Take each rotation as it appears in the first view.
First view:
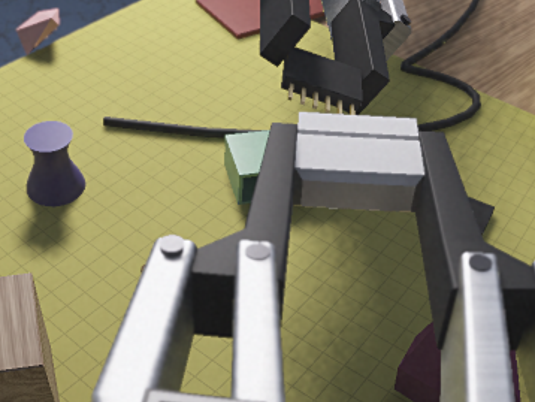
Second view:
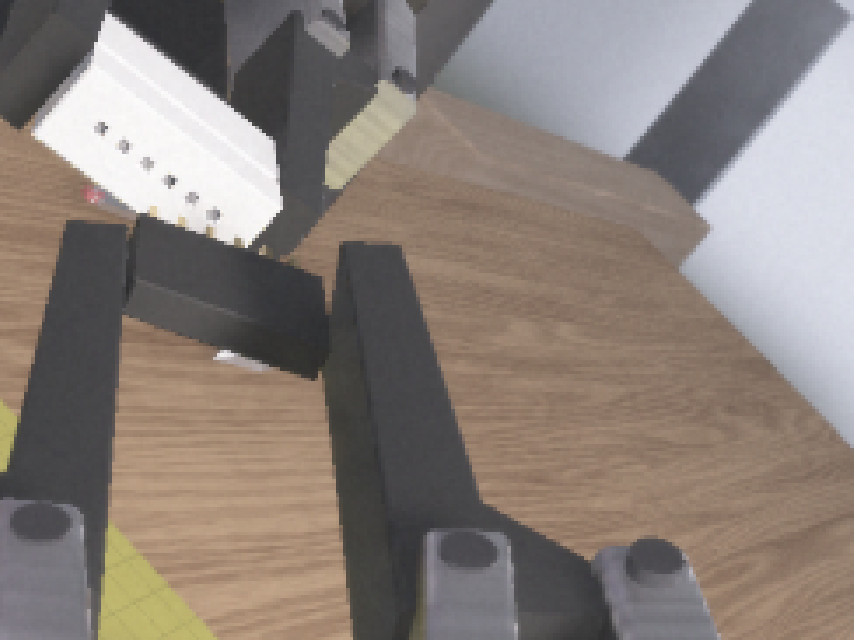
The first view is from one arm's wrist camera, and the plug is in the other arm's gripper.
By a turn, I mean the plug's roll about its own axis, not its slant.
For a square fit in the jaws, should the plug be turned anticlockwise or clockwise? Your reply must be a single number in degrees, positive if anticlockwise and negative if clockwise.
-16
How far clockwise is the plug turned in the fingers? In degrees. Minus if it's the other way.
-16
